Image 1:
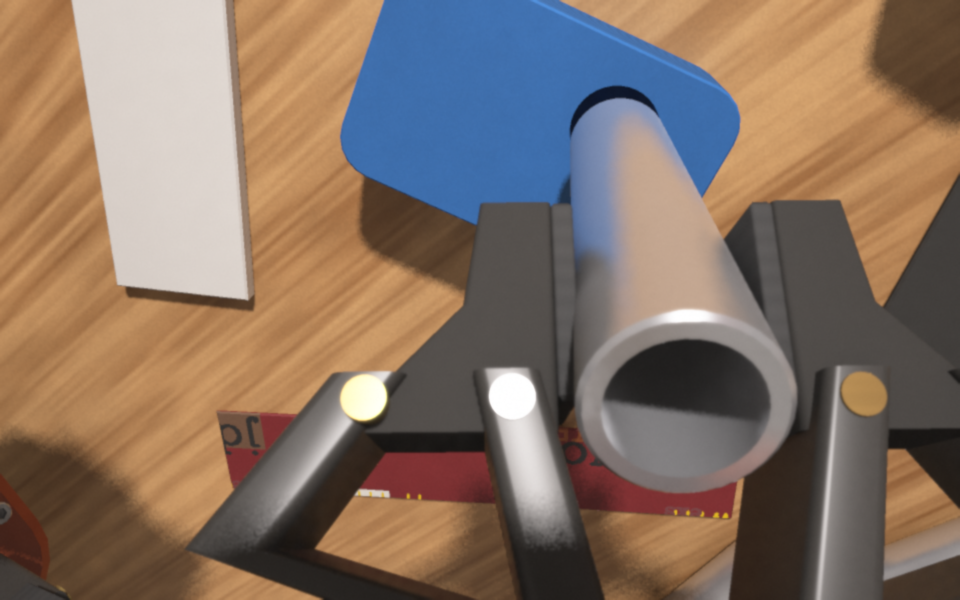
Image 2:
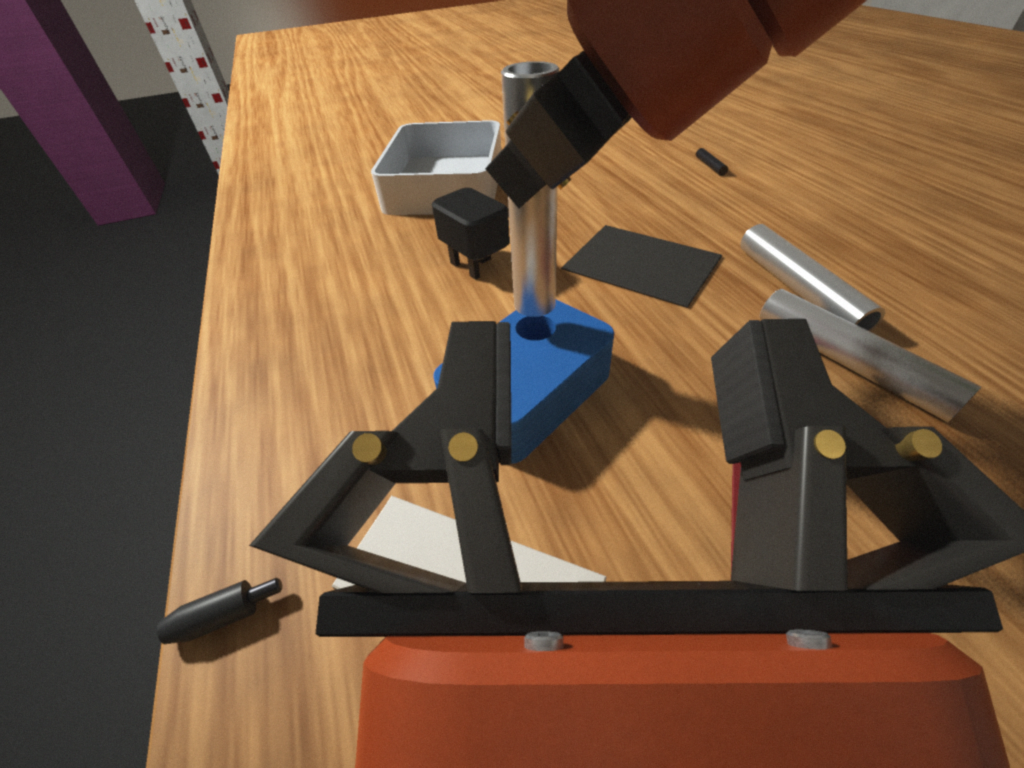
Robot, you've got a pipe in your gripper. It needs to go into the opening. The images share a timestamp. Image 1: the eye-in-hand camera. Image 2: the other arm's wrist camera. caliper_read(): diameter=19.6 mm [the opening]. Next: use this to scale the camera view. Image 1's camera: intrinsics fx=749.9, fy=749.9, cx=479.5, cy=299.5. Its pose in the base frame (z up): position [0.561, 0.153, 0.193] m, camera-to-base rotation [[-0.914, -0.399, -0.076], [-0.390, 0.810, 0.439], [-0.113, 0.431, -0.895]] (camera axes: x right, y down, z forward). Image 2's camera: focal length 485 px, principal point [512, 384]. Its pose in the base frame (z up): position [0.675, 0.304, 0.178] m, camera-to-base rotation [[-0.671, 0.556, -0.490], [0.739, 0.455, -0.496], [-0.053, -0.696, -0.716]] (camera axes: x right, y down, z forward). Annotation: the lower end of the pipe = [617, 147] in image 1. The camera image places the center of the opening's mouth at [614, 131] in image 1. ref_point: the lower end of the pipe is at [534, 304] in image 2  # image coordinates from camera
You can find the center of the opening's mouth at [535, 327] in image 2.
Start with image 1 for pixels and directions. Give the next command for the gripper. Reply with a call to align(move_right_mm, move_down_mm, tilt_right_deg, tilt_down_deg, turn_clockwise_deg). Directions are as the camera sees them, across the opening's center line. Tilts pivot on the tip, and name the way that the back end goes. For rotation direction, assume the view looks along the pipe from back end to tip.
align(0.0, 0.1, -1, 0, 0)
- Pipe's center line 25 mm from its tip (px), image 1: [627, 183]
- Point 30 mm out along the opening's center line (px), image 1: [622, 169]
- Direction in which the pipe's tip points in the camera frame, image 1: [0.10, -0.43, 0.90]
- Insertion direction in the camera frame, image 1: [0.11, -0.43, 0.90]
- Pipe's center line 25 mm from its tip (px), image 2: [533, 256]
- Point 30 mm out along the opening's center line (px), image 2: [534, 274]
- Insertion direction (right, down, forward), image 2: [0.05, 0.70, 0.72]
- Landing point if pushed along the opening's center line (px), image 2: [535, 327]
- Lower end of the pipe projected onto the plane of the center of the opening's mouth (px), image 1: [614, 131]
